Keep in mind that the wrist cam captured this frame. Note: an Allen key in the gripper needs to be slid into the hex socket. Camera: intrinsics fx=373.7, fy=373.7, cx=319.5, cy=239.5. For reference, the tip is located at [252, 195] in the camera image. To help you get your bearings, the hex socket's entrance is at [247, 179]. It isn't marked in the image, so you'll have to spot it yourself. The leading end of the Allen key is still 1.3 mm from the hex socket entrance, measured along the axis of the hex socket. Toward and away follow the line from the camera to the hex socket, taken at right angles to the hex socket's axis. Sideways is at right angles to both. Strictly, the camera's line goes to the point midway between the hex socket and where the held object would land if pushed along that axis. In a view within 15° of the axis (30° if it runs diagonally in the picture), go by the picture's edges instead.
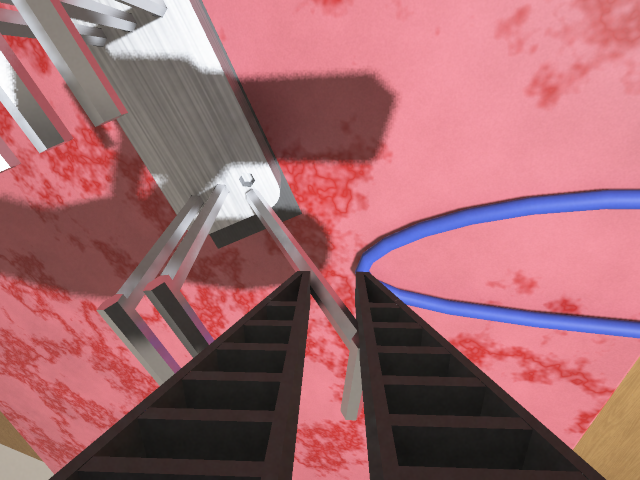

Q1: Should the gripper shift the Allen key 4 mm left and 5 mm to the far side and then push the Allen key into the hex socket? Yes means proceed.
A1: No. That move goes the wrong way. Swing the Allen key's tail end 26° left and 2° to the near side, pivoting on its tip. Twist it 22° counterclockwise, as seen from its tail end. Move the Allen key 4 mm left and 5 mm to the near side. Then push it straight in.
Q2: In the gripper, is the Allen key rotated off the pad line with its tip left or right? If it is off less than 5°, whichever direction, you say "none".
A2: Left
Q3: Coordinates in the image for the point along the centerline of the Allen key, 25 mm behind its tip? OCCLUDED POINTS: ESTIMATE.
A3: [275, 227]
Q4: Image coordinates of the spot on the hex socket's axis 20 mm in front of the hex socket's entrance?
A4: [240, 195]
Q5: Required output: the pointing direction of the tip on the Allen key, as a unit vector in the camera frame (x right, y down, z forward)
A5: [-0.46, -0.54, 0.71]
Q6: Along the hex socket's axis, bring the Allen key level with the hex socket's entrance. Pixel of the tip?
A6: [252, 194]
